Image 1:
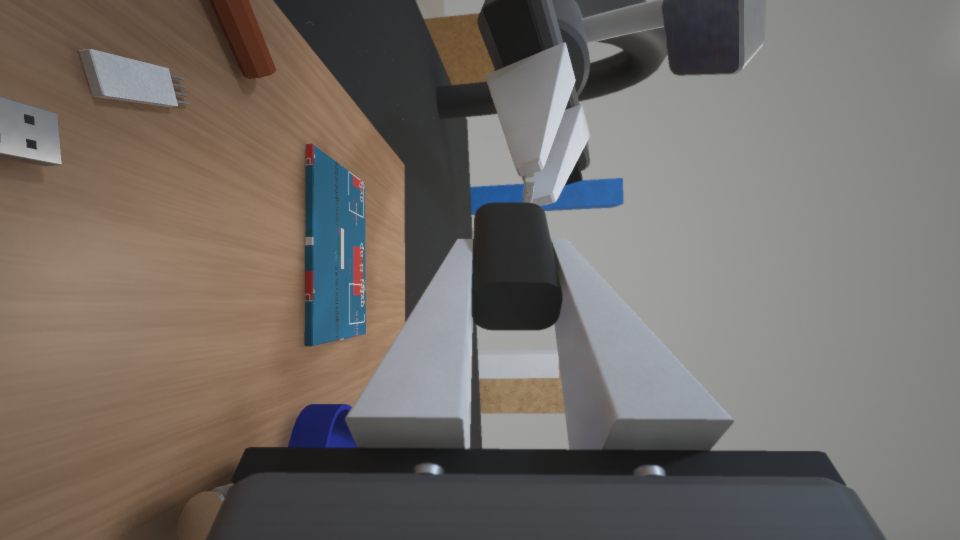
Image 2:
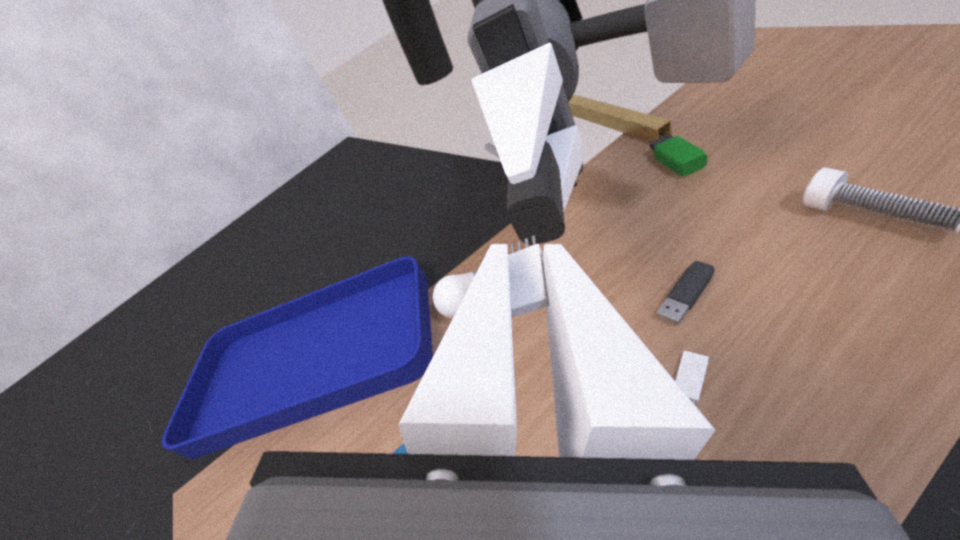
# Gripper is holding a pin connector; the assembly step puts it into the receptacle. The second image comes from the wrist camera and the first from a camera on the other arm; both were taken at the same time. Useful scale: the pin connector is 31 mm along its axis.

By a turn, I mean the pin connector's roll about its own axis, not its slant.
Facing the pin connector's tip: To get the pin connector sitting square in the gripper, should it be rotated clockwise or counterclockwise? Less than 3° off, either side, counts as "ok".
counterclockwise

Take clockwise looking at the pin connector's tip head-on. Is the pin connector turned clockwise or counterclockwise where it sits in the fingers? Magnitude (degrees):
clockwise, 25°

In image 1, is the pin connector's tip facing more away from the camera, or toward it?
toward

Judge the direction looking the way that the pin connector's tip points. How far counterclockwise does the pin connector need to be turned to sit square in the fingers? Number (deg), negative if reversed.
-25
